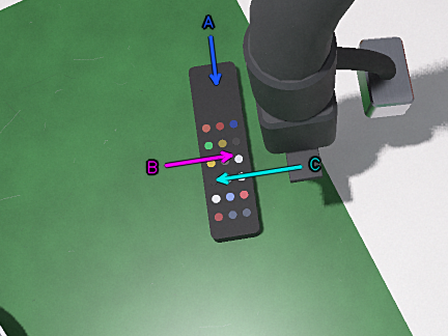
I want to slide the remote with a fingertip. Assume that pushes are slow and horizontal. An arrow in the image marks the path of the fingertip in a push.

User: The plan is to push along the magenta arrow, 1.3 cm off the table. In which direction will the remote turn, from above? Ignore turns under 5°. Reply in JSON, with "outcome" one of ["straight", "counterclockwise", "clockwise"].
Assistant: {"outcome": "counterclockwise"}
